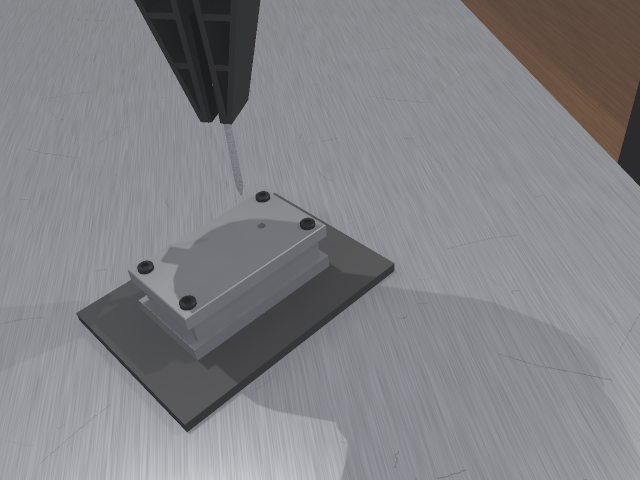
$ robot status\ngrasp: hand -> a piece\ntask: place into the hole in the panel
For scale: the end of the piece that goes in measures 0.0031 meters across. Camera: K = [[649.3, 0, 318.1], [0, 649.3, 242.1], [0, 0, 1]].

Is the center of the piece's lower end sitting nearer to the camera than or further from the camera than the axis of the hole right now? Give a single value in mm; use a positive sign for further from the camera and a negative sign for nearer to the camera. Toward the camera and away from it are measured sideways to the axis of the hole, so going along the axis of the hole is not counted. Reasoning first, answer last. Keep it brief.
Leading end at (241, 195), hole at (261, 225)
Gap along the axis ≈ 19.0 mm
Pushed straight in, it lands at (248, 230)
Its miss has a component of 2.7 px nearer to the camera
Scale that way ≈ 1.44 px/mm
Offset = 2.7 / 1.44 = 1.9 mm
Answer: -1.9

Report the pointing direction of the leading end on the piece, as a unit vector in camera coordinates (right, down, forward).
[0.08, 0.75, 0.66]

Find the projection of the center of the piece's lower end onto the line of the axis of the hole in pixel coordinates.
(255, 190)
